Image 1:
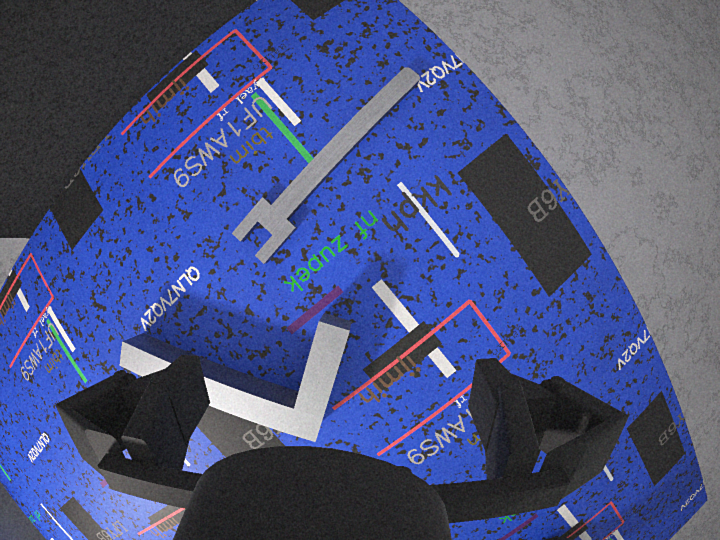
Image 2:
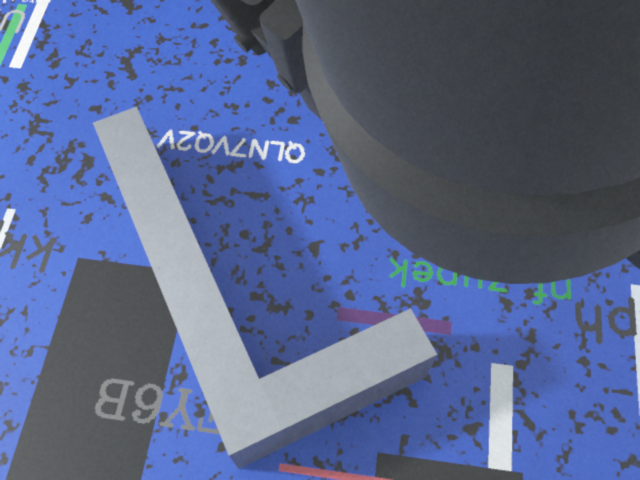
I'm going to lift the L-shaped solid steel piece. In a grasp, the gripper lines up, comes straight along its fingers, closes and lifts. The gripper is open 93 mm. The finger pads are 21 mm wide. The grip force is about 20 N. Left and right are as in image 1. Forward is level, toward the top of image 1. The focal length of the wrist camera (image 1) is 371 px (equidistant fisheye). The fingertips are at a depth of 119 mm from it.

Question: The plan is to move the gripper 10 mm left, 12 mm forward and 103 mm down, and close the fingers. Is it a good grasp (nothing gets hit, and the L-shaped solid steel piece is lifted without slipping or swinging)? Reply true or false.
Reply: false

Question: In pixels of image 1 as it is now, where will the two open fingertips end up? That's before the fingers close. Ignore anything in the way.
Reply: [257, 305] and [409, 305]
